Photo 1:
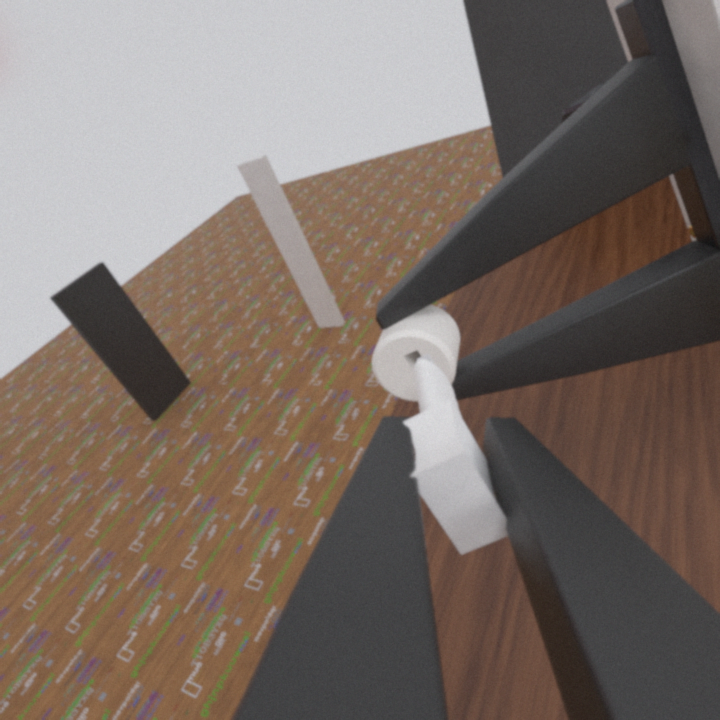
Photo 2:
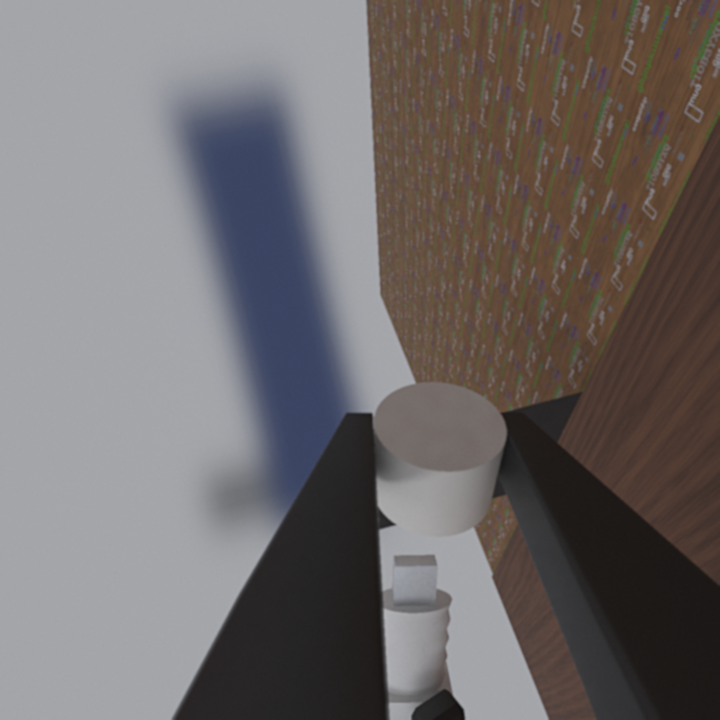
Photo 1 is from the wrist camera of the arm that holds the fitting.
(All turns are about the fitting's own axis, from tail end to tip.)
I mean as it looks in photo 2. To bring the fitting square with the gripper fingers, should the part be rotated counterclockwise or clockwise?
counterclockwise
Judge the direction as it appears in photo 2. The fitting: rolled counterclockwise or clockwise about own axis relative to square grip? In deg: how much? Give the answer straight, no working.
31 degrees clockwise
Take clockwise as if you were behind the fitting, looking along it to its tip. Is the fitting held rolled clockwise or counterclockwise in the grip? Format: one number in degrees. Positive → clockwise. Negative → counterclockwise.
-31
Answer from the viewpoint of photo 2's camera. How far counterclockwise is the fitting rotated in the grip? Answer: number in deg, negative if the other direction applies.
-31
